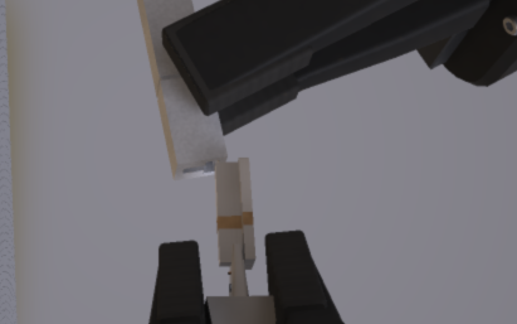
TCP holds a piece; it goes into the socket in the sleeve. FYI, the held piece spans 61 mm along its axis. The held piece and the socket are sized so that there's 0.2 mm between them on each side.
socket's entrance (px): (200, 168)
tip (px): (230, 164)
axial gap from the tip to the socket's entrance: 2 mm
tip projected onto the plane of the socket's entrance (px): (228, 154)
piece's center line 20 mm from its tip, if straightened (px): (254, 265)
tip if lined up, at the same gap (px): (202, 178)

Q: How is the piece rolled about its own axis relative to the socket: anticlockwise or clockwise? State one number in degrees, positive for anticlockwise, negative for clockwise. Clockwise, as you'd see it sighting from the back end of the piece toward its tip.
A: 2

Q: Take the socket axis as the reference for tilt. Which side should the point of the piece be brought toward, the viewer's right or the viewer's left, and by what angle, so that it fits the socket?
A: The viewer's left, 9°

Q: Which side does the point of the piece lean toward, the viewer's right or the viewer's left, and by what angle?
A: The viewer's right, 9°

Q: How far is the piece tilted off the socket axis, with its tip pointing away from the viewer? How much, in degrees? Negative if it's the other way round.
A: 7

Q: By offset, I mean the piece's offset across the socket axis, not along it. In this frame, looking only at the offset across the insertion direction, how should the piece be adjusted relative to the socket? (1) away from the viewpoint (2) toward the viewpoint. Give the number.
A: 1

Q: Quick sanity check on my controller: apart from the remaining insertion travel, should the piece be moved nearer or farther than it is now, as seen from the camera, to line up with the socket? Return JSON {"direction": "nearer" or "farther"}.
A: {"direction": "farther"}
